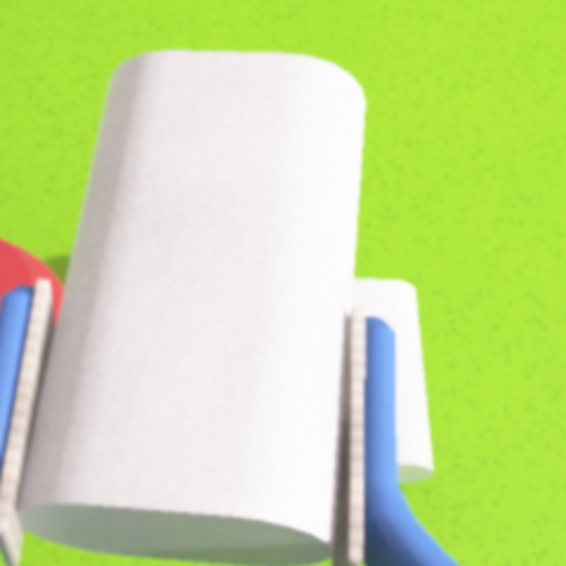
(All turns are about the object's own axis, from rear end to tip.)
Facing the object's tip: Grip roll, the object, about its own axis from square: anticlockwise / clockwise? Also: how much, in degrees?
clockwise, 10°
